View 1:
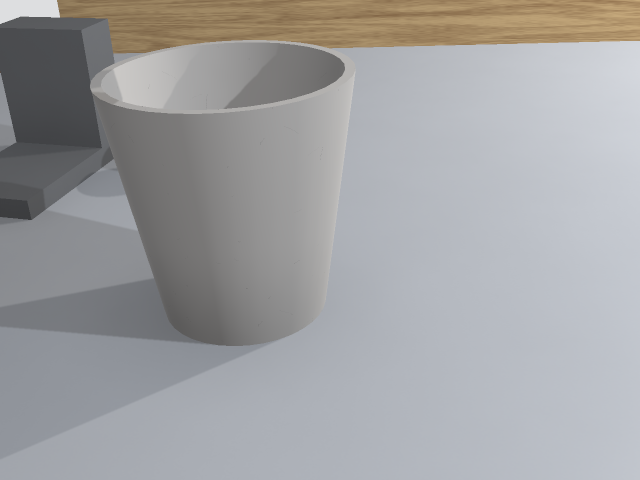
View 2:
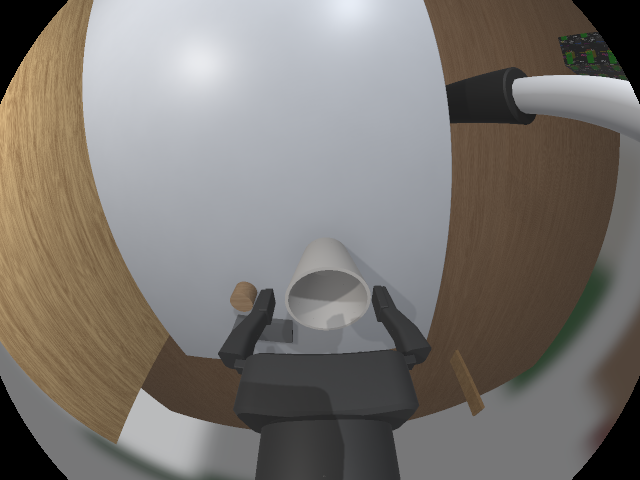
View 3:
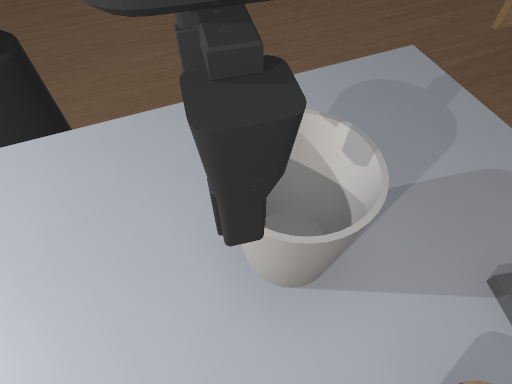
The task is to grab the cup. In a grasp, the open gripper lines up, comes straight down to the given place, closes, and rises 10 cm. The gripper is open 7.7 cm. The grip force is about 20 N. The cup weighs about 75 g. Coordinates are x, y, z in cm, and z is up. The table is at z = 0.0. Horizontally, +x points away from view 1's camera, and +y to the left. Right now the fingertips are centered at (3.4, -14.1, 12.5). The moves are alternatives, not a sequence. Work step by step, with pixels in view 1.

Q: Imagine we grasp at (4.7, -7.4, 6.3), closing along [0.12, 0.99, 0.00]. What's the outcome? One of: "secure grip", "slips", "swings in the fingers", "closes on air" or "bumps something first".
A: Open fingertips: (61, 138) and (267, 139)
Their height above the table: 6.3 cm
Way in: clear.
The fingers overlap it by 2.6 cm from their tips.
Width at the pads: 0.8 cm
Once gripped, the pads press on it about 15° from head-on.
Weight: about 75 g
Center of mass: (236, 201), 4.0 cm horizontally from the middle of where it's gripped
The pads can hold that.
Answer: secure grip

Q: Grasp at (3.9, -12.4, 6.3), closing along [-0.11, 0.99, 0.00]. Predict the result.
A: Open fingertips: (188, 150) and (406, 134)
Their height above the table: 6.3 cm
Way in: clear.
The fingers overlap it by 2.6 cm from their tips.
Width at the pads: 0.6 cm
Once gripped, the pads press on it about 15° from head-on.
Weight: about 75 g
Center of mass: (236, 201), 4.0 cm horizontally from the middle of where it's gripped
The pads can hold that.
Answer: It's held firmly, and lifts cleanly.
